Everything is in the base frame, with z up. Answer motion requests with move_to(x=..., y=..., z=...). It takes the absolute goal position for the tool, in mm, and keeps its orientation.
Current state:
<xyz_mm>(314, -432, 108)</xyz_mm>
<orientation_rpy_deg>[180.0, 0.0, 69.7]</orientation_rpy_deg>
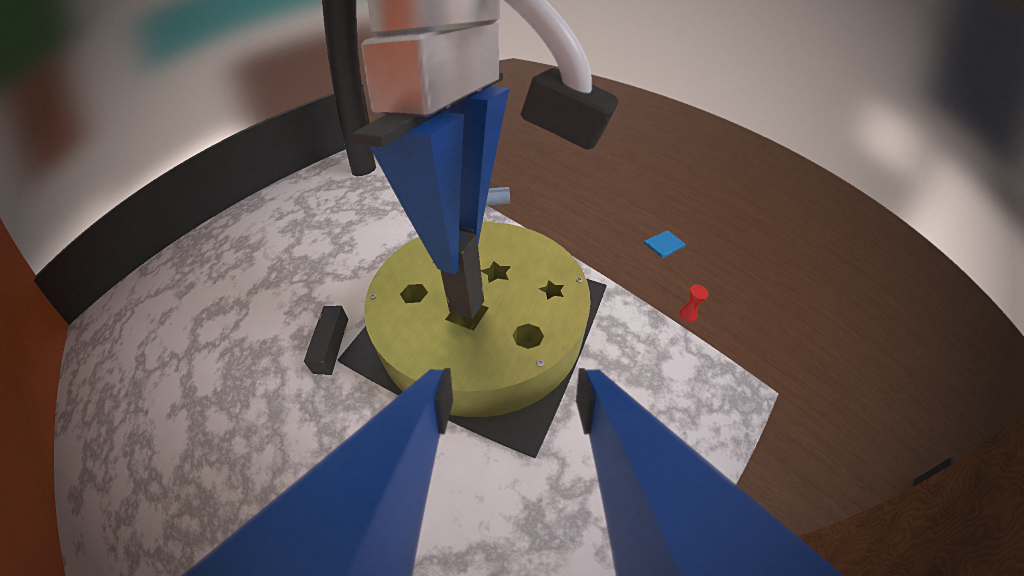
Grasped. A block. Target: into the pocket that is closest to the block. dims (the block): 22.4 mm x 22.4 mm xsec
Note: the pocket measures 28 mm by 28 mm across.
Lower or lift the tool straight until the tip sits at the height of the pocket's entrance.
move_to(x=314, y=-432, z=105)
